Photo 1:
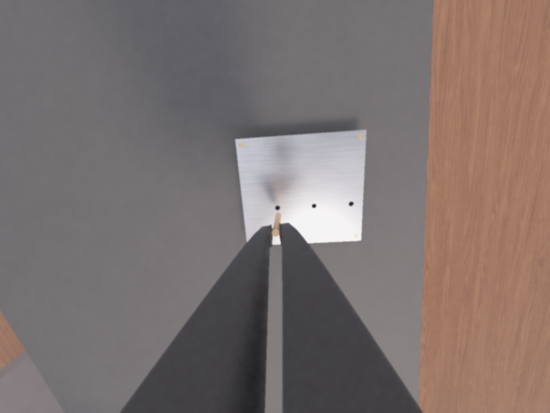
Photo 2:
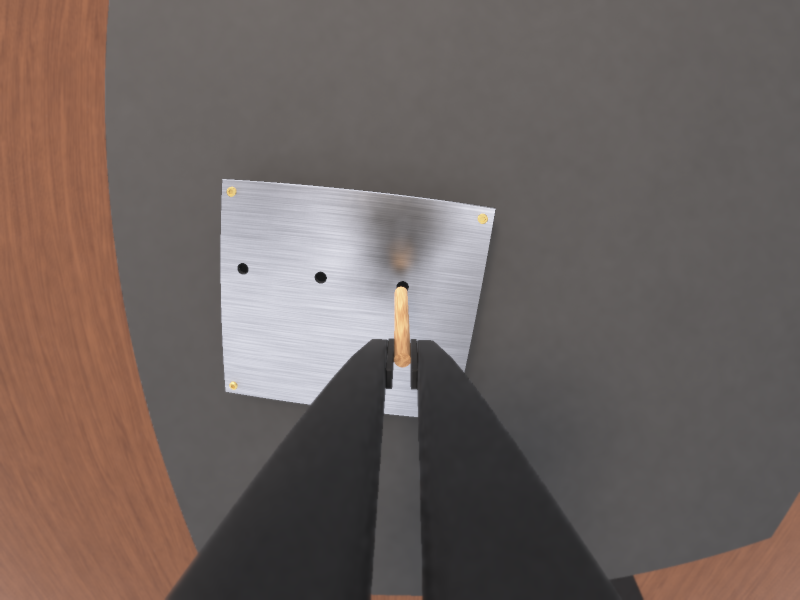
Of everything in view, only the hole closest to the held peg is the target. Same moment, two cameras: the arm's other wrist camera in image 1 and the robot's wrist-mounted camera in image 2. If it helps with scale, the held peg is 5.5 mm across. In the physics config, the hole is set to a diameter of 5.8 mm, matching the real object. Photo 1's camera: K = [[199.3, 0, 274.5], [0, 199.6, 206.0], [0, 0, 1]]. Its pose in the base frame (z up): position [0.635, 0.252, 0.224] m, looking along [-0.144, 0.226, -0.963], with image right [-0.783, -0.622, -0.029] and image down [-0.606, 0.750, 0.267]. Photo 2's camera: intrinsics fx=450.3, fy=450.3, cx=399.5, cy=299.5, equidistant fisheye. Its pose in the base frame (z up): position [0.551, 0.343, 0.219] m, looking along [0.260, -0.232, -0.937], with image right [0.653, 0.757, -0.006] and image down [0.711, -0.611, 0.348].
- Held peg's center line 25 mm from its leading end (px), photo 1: (277, 222)
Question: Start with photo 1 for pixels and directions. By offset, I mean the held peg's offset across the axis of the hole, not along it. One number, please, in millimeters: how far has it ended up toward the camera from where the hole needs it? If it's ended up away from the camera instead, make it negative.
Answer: -2.6 mm
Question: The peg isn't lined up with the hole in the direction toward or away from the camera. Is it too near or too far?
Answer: Too far
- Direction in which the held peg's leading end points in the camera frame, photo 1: [0.05, -0.20, 0.98]
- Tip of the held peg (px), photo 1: (278, 214)
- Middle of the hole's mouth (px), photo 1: (277, 207)
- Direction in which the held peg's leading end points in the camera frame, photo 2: [-0.01, -0.41, 0.91]
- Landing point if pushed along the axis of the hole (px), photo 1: (278, 210)
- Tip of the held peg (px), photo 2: (401, 292)
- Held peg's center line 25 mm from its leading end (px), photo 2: (401, 319)
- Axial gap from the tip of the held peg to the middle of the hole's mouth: 15.6 mm
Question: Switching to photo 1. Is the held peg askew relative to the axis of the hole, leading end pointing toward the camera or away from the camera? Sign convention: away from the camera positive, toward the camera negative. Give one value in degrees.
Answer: 4
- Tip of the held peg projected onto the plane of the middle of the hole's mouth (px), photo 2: (401, 281)
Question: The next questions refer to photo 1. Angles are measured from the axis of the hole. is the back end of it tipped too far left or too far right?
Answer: left
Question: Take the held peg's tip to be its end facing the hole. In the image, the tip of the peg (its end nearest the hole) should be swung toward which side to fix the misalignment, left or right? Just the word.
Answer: left
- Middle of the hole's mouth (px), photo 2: (402, 287)
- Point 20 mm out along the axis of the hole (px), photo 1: (277, 213)
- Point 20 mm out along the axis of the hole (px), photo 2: (402, 302)
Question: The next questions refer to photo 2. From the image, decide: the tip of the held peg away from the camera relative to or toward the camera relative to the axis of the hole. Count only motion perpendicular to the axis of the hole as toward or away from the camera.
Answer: Toward
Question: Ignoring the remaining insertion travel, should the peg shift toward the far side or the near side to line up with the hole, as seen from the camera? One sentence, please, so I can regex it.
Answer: It should shift toward the far side.
